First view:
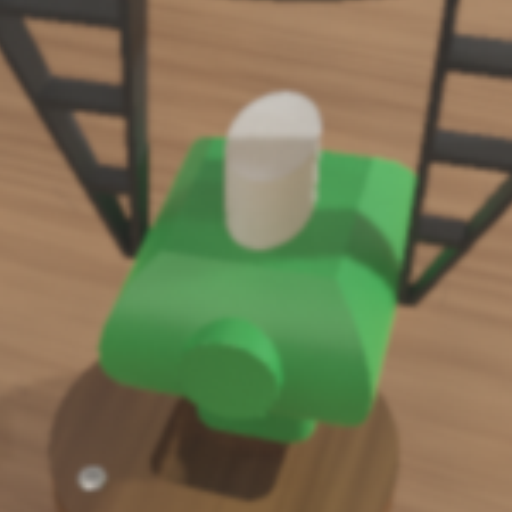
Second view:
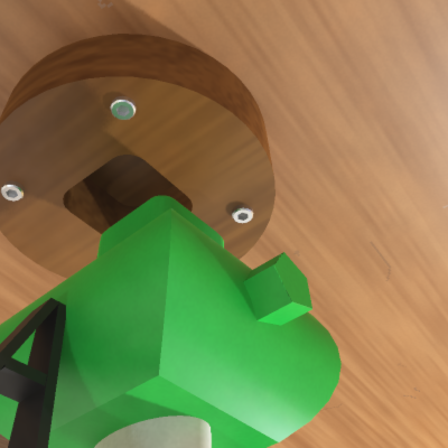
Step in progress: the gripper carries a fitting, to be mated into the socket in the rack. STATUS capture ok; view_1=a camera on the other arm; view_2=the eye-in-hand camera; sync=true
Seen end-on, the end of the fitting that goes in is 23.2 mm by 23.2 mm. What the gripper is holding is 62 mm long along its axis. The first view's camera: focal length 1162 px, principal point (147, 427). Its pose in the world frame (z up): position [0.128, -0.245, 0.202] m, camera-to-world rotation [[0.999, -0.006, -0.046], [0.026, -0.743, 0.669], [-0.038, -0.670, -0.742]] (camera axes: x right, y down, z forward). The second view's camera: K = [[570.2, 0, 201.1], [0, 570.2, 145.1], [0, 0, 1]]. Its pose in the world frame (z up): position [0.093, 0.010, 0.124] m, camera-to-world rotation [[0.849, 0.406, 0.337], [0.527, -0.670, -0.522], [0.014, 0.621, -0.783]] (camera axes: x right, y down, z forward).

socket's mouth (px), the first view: (223, 444)
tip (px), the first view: (264, 396)
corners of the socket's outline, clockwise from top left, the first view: (183, 386), (301, 414), (267, 507), (142, 475)
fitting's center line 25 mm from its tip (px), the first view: (267, 304)
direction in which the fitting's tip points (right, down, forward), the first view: [0.05, 0.67, 0.74]
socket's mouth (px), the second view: (128, 204)
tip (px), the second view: (162, 237)
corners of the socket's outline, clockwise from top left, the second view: (53, 200), (128, 146), (201, 208), (127, 253)
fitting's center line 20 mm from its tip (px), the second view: (157, 307)
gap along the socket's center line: 10.4 mm
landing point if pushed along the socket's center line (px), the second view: (164, 207)
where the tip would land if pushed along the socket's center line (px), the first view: (262, 430)

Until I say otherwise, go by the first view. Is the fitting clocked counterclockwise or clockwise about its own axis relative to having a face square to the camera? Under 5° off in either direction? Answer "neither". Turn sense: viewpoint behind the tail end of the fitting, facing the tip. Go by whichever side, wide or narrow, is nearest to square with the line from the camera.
clockwise

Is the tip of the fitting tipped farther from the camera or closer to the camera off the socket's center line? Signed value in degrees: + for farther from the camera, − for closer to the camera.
0

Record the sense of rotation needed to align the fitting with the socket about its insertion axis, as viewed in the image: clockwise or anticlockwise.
clockwise

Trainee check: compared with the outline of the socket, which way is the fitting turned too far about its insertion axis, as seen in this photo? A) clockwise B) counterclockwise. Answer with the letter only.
B

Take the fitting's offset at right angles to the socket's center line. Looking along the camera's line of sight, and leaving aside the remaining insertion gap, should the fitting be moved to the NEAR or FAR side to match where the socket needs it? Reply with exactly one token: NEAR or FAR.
NEAR

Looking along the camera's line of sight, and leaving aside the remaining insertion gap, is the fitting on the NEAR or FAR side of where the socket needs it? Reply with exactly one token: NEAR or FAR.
FAR

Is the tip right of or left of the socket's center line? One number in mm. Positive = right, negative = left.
8.2

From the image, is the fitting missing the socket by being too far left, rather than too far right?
No
